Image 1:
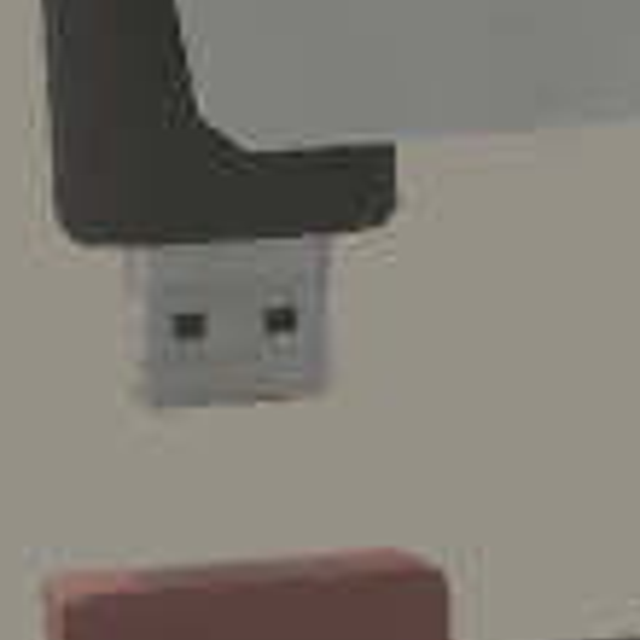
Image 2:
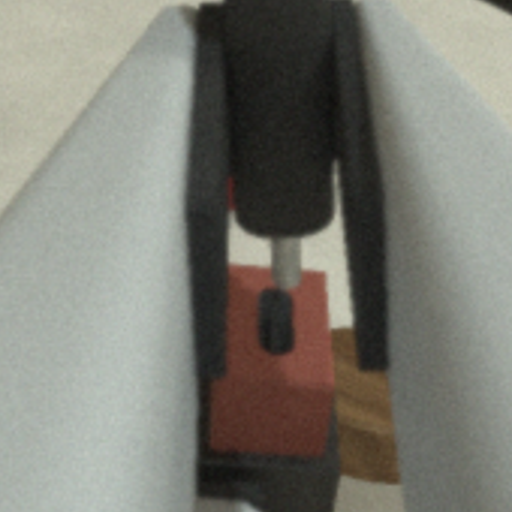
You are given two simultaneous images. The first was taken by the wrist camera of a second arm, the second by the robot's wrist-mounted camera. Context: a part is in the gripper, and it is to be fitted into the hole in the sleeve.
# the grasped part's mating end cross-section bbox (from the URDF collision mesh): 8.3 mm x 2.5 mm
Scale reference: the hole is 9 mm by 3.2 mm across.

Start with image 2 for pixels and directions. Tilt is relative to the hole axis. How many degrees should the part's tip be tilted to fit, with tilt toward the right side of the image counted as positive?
-8.6°
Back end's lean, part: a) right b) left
b
